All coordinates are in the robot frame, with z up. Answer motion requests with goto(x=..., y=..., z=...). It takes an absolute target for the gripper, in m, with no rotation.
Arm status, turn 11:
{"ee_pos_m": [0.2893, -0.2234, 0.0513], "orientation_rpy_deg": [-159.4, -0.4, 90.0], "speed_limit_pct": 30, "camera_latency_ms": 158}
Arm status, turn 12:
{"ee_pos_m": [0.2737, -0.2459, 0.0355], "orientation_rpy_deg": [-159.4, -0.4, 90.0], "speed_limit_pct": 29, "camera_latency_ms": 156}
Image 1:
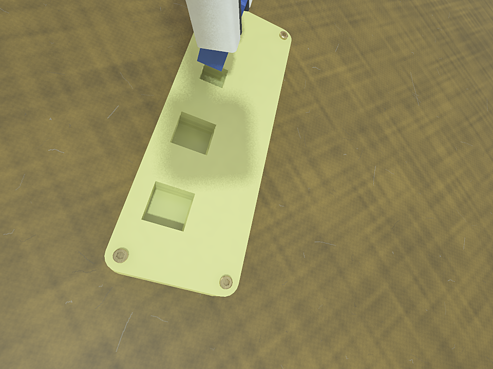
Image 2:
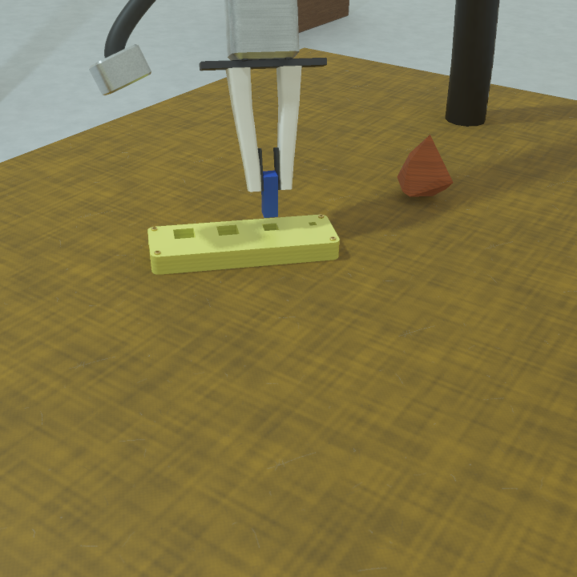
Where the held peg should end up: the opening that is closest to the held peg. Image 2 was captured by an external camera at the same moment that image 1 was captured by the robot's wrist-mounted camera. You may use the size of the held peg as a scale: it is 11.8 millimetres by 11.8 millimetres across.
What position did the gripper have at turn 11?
[0.2893, -0.2234, 0.0513]
